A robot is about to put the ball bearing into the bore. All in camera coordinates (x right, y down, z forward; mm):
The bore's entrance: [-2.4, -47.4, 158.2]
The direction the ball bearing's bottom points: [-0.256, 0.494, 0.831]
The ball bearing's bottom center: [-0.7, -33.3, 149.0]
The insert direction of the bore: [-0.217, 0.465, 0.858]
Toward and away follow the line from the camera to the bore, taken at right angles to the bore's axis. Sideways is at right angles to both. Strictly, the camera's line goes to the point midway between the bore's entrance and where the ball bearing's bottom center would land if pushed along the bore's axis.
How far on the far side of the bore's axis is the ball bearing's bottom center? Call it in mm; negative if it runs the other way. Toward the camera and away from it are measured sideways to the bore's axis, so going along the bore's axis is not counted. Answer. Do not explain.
-16.1

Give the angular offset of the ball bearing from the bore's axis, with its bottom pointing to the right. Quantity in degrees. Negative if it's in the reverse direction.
-2

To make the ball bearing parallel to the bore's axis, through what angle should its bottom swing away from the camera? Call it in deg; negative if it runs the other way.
3

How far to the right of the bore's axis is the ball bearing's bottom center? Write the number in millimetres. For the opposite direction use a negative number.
5.0
